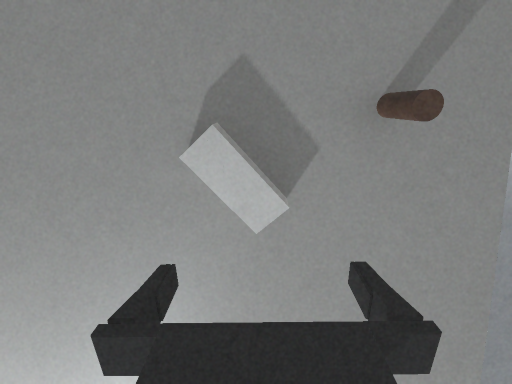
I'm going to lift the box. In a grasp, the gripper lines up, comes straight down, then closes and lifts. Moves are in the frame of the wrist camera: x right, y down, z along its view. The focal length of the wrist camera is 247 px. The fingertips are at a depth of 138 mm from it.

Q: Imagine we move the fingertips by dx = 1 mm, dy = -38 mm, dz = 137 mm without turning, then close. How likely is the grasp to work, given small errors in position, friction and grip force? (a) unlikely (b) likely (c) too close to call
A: b
